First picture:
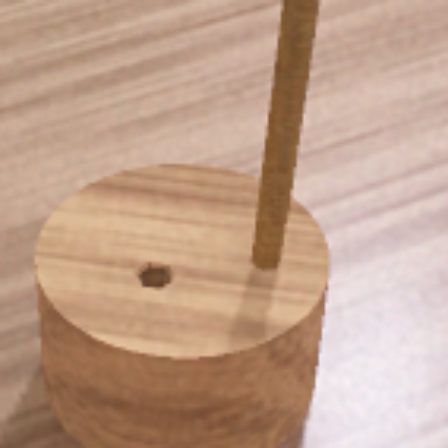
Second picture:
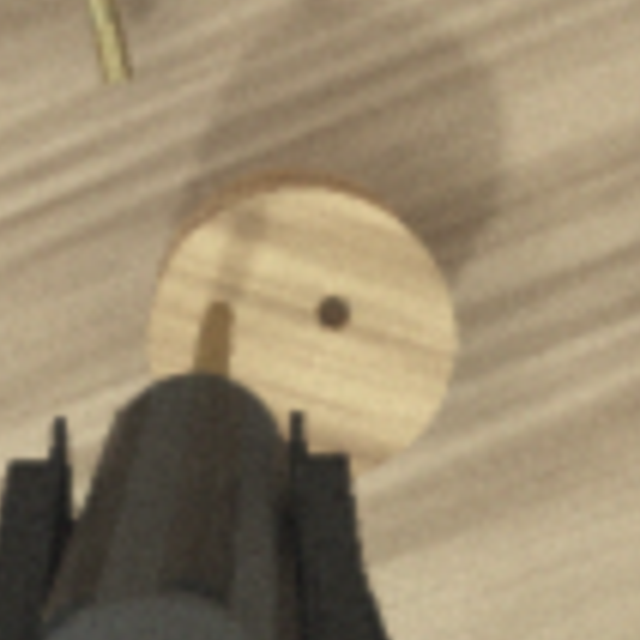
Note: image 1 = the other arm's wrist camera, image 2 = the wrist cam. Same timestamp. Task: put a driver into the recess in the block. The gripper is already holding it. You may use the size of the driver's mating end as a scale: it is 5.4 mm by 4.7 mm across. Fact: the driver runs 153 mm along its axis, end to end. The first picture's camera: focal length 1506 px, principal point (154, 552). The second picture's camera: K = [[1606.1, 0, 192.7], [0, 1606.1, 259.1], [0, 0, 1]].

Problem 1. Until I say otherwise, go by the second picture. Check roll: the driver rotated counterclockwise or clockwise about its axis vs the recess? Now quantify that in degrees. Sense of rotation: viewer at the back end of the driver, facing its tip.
Hard to tell from this view: probably between 20 deg counterclockwise and 55 deg counterclockwise. A closer look or another angle would help.

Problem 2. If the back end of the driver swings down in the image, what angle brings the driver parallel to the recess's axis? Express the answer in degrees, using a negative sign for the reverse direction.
+1

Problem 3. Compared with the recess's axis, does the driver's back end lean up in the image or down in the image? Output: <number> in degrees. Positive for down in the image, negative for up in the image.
-1

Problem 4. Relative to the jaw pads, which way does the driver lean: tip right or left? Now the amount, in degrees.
Right, 2 deg
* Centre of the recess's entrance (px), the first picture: (154, 275)
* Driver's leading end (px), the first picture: (265, 262)
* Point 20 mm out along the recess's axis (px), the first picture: (155, 180)
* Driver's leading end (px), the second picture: (218, 315)
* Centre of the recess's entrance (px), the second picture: (334, 312)
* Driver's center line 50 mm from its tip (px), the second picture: (207, 391)
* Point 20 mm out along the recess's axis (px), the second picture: (344, 340)
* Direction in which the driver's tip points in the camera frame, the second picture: [0.05, -0.17, 0.98]
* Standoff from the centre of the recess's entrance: 1.2 mm
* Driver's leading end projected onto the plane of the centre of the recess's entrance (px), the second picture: (218, 313)
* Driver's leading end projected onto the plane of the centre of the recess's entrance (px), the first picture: (265, 267)
